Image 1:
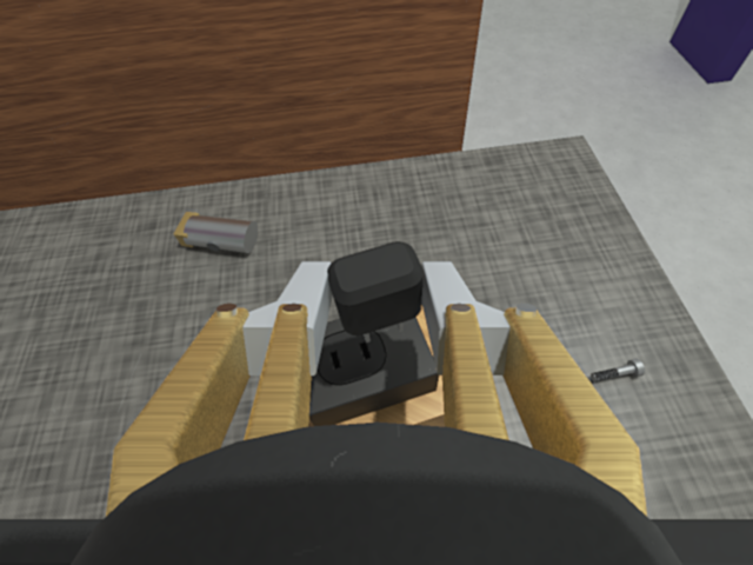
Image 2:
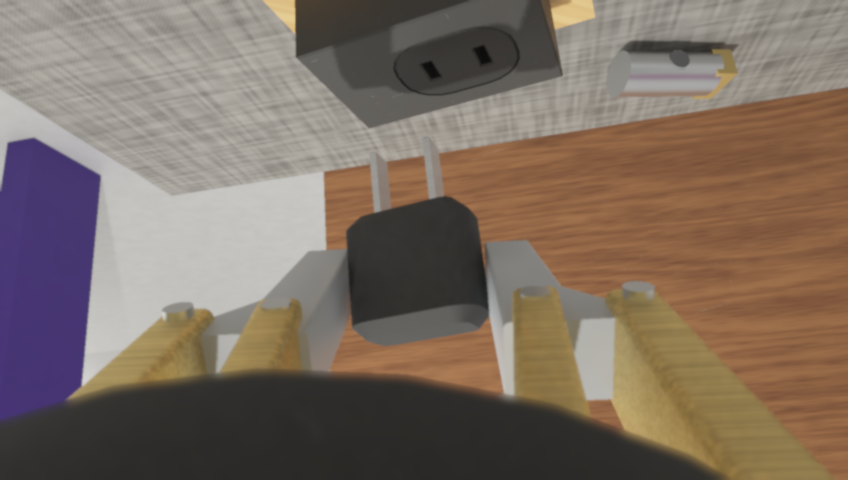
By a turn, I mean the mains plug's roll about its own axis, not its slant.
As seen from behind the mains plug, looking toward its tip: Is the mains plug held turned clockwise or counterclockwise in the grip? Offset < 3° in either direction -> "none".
Counterclockwise

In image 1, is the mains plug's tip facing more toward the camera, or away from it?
Away

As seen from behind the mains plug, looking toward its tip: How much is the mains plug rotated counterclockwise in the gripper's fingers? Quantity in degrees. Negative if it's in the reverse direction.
+17

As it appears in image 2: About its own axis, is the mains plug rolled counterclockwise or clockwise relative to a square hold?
Counterclockwise
